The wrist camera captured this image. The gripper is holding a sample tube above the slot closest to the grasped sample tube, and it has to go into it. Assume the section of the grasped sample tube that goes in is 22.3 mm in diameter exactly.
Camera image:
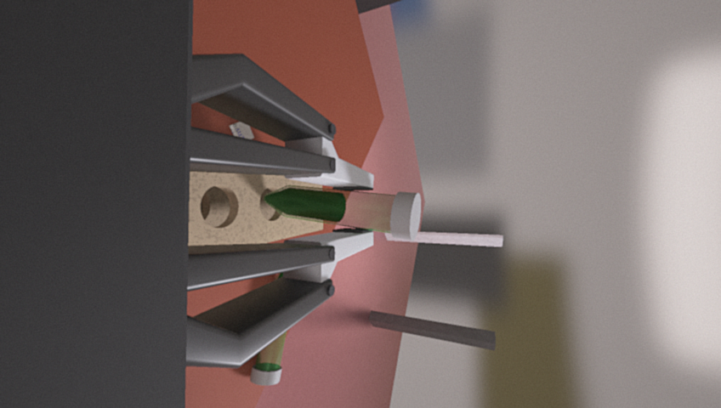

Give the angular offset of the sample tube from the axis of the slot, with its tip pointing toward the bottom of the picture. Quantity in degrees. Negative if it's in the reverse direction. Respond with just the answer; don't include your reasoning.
-6
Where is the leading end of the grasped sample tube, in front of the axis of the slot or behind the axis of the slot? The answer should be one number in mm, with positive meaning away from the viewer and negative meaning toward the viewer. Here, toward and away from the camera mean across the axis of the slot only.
-6.7
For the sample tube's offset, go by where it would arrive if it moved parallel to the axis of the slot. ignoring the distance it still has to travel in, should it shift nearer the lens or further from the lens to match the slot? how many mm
further from the lens, 6.7 mm
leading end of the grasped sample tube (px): (266, 198)
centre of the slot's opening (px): (272, 203)
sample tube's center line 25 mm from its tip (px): (294, 201)
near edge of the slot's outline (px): (259, 204)
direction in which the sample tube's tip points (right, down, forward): [-0.91, -0.10, 0.39]
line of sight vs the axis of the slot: 48°
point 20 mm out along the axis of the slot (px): (294, 203)
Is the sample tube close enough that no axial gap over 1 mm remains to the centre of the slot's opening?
yes
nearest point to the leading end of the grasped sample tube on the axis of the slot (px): (272, 203)
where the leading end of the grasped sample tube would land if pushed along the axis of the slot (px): (265, 198)
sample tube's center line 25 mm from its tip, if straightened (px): (294, 197)
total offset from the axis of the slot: 7.9 mm
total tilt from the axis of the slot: 6°
